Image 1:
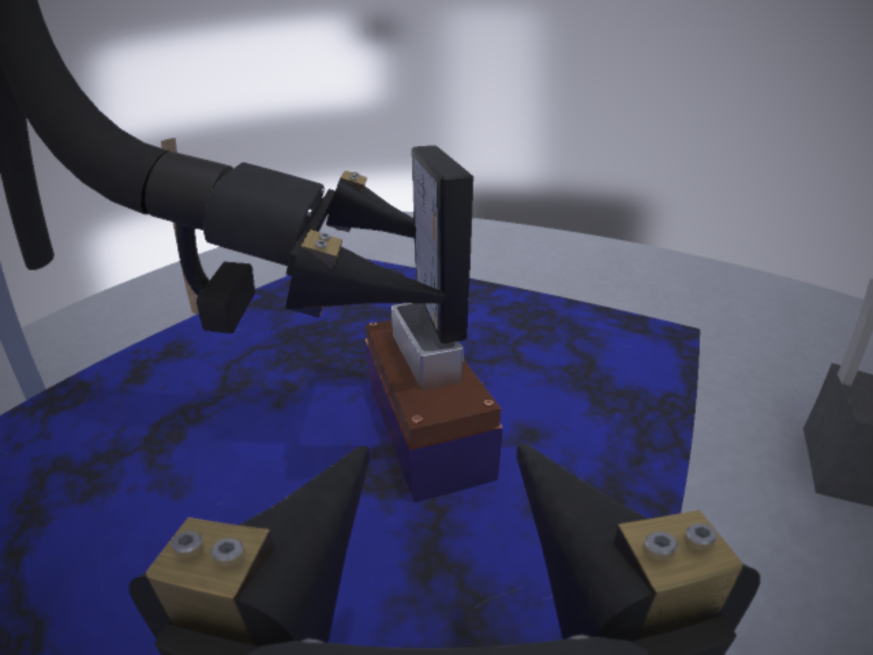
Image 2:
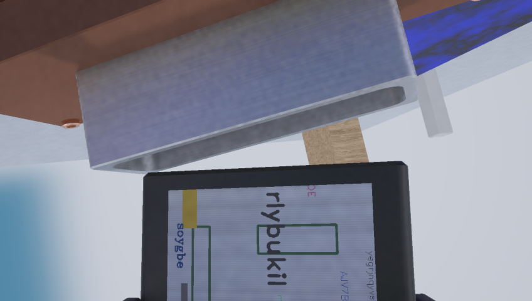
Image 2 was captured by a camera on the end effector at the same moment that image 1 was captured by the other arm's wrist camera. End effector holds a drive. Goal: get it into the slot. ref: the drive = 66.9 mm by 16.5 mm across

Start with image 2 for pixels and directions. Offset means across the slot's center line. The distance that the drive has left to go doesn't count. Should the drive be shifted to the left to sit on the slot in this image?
Yes

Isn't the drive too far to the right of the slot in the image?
Yes

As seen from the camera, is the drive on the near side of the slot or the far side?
far

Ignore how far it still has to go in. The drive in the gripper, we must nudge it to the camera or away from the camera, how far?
To the camera, 10.7 mm.

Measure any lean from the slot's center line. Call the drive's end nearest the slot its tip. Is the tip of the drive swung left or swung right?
It's swung right.

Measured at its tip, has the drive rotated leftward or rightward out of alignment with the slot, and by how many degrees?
Rightward, 11.2°

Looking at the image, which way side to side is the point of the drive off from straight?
Right
